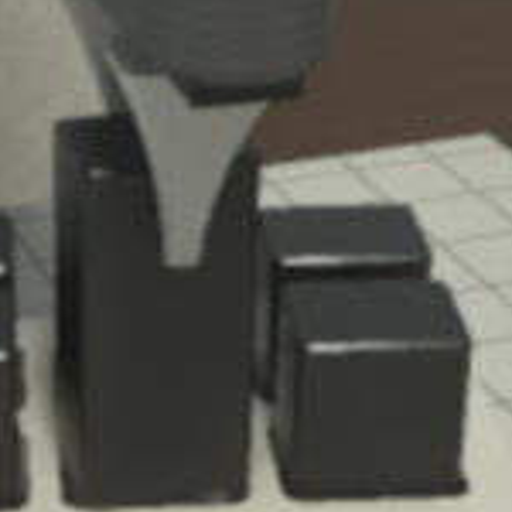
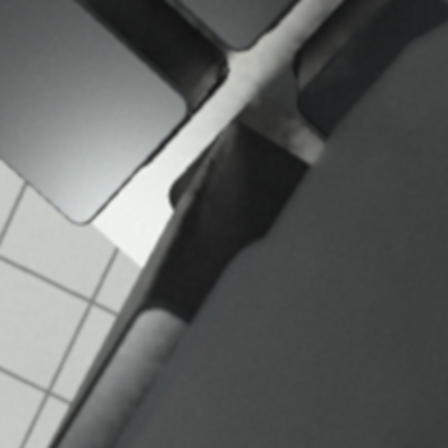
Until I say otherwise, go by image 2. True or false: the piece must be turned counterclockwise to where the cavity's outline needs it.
False
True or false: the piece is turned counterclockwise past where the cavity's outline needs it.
True
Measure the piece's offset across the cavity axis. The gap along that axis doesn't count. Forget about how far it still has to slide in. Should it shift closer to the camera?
Yes
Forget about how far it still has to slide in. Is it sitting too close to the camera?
No
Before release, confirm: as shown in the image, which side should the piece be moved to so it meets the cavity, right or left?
Right
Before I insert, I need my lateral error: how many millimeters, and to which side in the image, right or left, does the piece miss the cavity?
1.5 mm, left
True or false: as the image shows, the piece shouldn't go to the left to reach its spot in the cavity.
True
